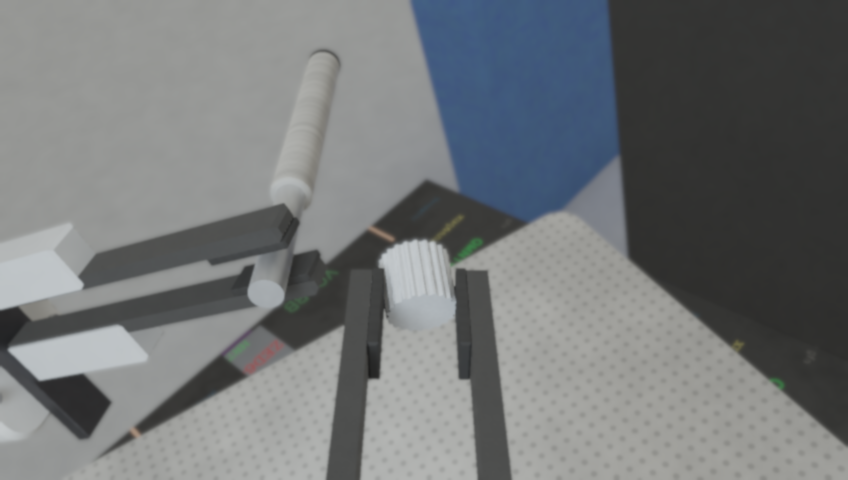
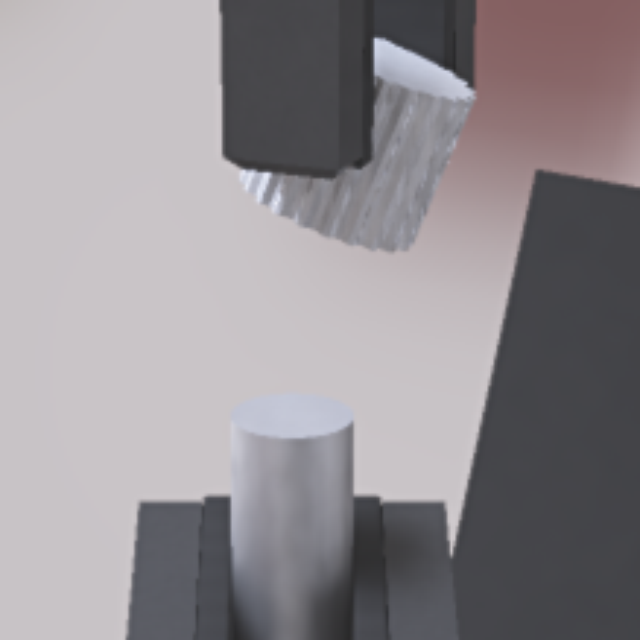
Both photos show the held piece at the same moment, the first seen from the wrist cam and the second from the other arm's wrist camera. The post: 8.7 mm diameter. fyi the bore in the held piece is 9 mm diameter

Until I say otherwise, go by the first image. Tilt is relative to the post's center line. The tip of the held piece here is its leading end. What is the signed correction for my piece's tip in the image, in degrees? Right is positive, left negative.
11°
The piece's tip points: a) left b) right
a
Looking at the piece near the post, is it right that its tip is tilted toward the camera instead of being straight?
Yes
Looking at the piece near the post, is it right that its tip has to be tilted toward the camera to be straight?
No
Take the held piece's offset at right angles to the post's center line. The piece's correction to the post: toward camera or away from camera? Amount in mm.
Away from camera, 18.9 mm.
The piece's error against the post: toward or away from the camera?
Toward
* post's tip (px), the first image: [266, 294]
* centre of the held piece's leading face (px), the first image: [413, 260]
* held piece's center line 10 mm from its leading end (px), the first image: [419, 298]
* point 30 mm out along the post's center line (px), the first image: [242, 385]
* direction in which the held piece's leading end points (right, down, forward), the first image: [-0.14, -0.81, 0.57]
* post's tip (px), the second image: [292, 415]
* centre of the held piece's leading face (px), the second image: [326, 210]
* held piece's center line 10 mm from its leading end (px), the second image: [370, 102]
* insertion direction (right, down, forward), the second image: [0.00, 0.94, 0.34]
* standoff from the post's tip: 4.1 mm
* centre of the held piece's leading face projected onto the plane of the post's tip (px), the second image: [326, 256]
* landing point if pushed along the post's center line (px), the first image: [413, 249]
